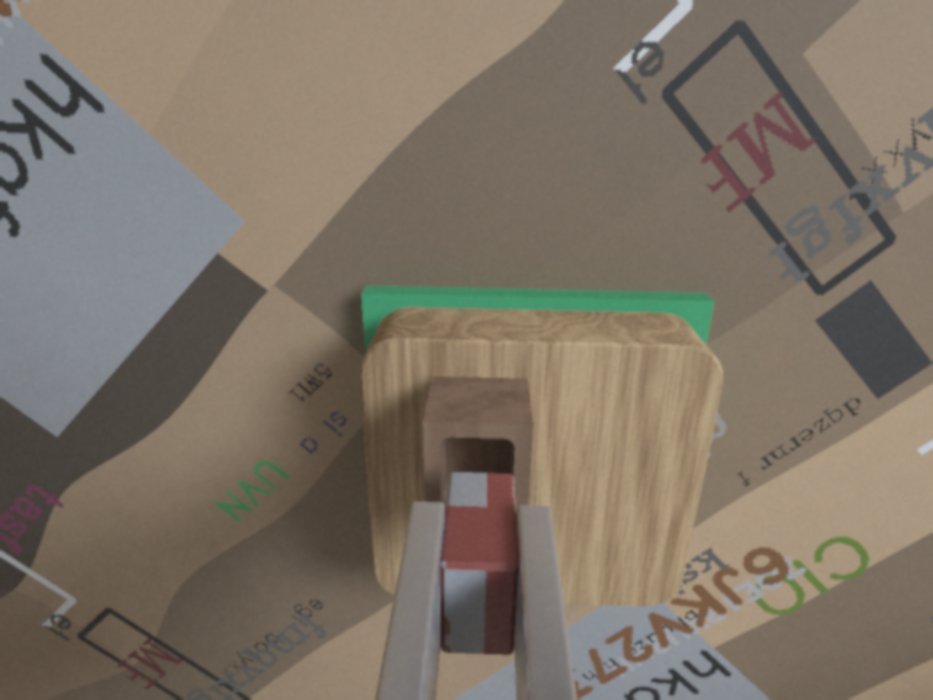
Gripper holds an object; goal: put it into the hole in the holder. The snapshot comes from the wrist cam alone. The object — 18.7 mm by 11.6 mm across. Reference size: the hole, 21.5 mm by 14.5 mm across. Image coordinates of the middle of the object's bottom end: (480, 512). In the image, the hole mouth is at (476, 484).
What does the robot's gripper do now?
It's lined up and straight, so push it straight in.
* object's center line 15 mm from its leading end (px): (479, 571)
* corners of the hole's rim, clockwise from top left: (440, 436), (515, 438), (511, 528), (440, 525)
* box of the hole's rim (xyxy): [440, 436, 515, 528]
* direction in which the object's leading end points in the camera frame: [0.04, -0.40, 0.91]
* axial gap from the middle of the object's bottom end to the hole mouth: 8.0 mm
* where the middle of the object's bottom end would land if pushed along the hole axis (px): (481, 486)
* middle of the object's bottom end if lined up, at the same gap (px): (475, 510)
